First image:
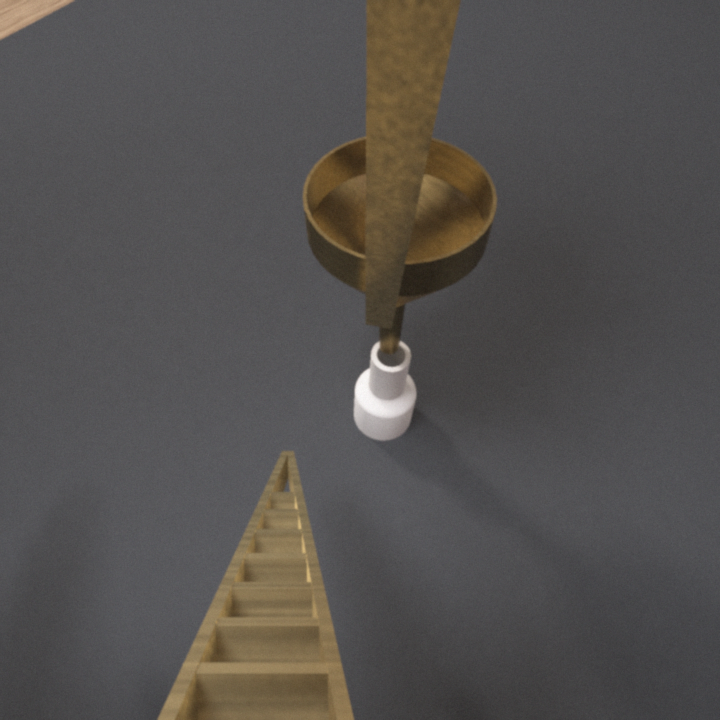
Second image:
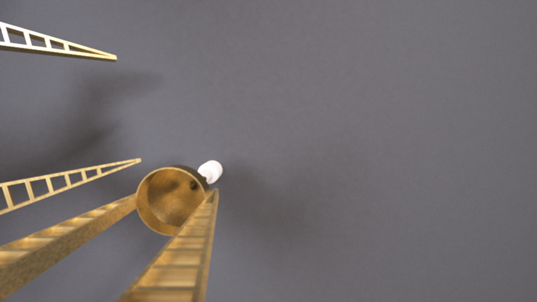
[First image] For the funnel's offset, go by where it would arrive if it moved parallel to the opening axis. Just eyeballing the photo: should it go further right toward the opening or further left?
It should go further right.
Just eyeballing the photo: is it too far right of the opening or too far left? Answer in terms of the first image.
It's too far left.
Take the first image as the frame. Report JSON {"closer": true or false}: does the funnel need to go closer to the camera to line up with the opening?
{"closer": true}
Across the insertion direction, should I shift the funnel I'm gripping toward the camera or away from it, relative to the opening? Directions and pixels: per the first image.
I should shift it toward the camera.
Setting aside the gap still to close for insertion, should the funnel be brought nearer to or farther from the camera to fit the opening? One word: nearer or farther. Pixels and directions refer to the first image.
nearer
